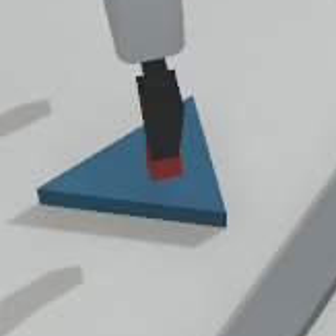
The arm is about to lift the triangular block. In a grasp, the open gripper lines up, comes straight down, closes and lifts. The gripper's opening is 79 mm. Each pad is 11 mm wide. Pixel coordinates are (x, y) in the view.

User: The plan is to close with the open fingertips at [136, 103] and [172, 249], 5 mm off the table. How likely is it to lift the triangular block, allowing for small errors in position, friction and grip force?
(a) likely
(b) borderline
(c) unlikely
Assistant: a
